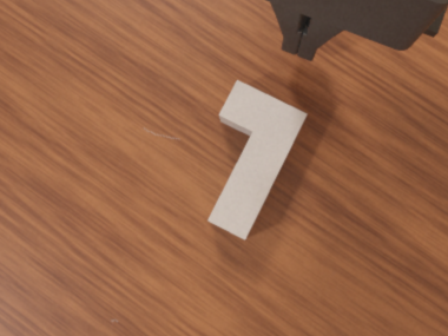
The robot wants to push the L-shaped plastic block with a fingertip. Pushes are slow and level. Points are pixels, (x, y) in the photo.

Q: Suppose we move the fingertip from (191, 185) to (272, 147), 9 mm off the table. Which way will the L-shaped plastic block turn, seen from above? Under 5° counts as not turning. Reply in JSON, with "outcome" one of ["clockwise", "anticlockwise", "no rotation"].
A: {"outcome": "anticlockwise"}
